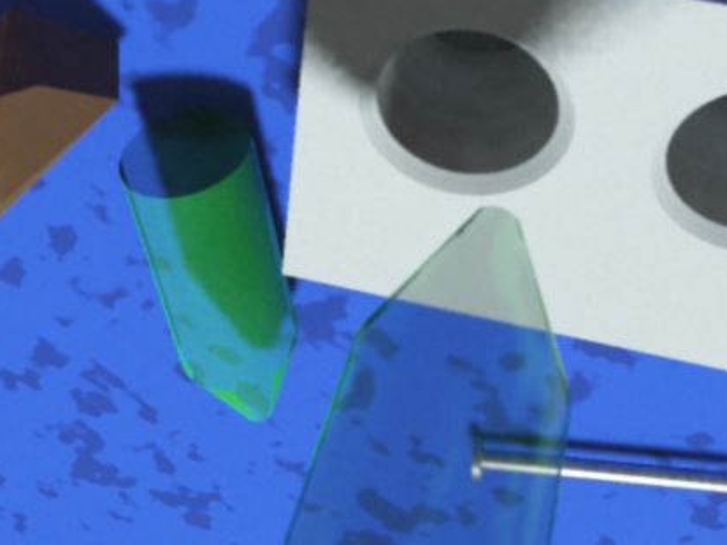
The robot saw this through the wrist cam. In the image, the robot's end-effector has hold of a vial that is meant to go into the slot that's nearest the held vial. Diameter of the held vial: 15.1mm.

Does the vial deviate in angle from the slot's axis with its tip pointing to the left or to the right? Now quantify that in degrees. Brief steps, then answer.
Tip at (496, 222)
20 mm back along its center line: (436, 471)
If it were straight, that would be at (477, 465)
The difference has a component of 40.3 px to the left
At about 16.42 px/mm, that's 40.3 / 16.42 = 2.5 mm
Its rear end leans asin(2.5 / 20) = 7° that way, so its tip points to the right
Final answer: 7° right
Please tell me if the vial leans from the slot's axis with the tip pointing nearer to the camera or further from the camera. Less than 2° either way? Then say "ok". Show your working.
If it were straight, the vial would be seen about 45° from end-on
It's seen about 50° from end-on
Its rear end leans 50 - 45 = 5° further from the camera, so its tip points nearer to the camera
Final answer: nearer
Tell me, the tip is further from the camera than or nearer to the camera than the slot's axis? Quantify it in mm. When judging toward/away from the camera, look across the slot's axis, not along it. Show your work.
Tip at (496, 222), slot at (465, 114)
Gap along the axis ≈ 10.4 mm
Pushed straight in, it lands at (504, 133)
Its miss has a component of 13.6 px further from the camera
Scale that way ≈ 8.98 px/mm
Offset = 13.6 / 8.98 = 1.5 mm
Final answer: 1.5 mm further
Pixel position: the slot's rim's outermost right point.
(558, 127)
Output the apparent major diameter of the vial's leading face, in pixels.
49
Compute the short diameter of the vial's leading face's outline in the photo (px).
32
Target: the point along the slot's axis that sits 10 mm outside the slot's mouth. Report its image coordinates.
(454, 198)
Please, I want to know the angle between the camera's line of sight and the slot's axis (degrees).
40
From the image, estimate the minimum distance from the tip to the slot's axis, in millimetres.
3.8
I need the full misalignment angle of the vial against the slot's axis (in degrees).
8
